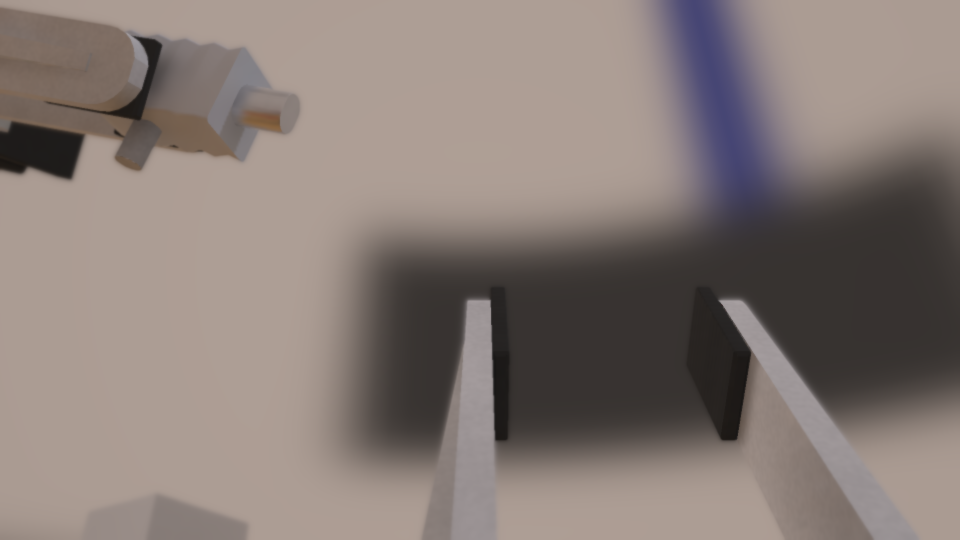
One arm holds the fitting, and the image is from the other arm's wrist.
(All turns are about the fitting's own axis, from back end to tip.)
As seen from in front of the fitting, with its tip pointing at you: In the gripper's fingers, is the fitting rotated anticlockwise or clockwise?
Clockwise
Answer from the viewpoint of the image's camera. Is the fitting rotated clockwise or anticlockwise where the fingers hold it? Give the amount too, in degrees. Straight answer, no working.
16 degrees clockwise
